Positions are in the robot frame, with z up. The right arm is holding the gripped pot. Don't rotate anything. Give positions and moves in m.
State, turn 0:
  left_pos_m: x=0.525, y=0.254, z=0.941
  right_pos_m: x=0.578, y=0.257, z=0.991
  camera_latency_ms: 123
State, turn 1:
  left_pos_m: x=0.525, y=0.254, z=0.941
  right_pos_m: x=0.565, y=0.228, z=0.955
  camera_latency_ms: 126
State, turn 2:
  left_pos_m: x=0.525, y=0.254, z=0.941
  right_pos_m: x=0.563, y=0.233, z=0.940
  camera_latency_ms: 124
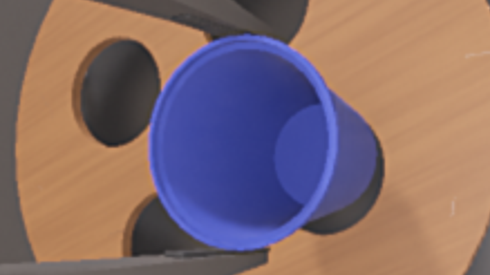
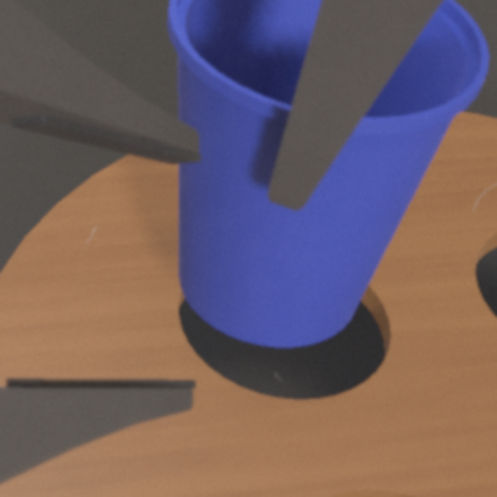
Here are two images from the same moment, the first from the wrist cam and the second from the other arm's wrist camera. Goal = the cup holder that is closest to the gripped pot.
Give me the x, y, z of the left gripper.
x=0.525, y=0.254, z=0.941

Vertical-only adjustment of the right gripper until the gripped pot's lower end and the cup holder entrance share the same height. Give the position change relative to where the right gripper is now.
x=0.000, y=0.000, z=-0.010

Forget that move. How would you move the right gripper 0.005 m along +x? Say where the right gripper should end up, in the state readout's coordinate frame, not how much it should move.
x=0.568, y=0.233, z=0.940
